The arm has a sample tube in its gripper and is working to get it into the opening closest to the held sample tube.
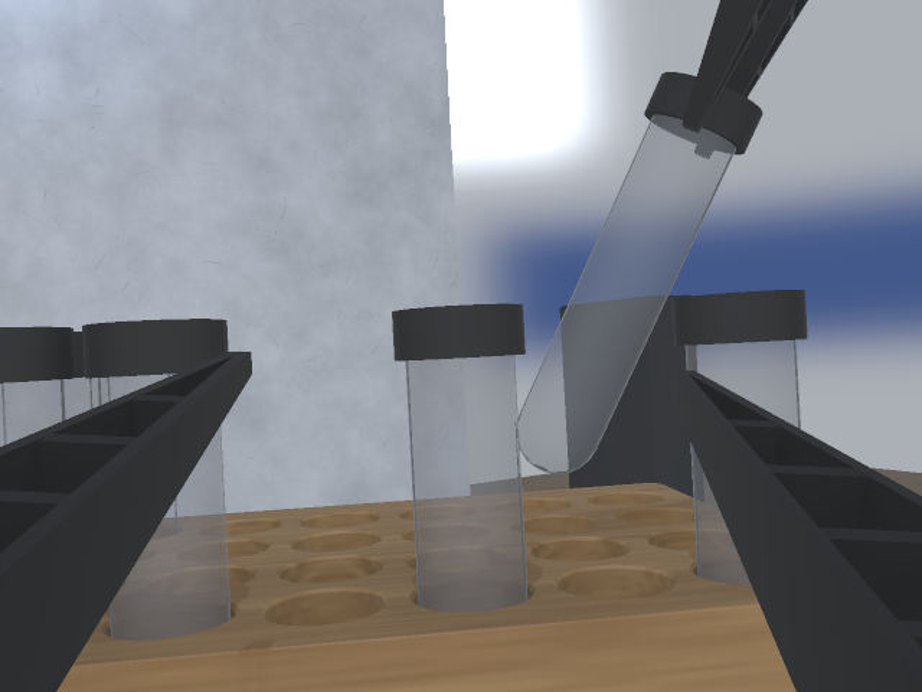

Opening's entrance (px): (553, 523)
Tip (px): (540, 468)
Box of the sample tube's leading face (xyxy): [533, 464, 548, 472]
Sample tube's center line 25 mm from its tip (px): (574, 393)
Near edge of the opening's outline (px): (554, 533)
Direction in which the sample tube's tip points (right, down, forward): [-0.39, 0.91, 0.15]
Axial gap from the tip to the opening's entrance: 19.1 mm
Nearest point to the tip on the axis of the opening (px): (550, 463)
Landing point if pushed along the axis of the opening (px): (544, 531)
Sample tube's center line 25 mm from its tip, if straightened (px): (536, 385)
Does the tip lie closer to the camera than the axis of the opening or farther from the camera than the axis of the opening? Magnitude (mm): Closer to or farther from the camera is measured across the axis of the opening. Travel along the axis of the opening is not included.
10.3 mm closer
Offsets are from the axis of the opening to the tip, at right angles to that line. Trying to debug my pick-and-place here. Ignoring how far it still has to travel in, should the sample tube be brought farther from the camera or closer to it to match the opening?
Farther
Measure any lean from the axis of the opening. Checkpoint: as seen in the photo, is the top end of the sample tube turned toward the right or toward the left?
right
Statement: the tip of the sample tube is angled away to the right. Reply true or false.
false
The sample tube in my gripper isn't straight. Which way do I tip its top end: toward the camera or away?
Away from the camera.
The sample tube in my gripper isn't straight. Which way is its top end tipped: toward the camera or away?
Toward the camera.
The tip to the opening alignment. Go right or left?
Right
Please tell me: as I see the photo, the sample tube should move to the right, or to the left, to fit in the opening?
To the right
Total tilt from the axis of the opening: 28 degrees
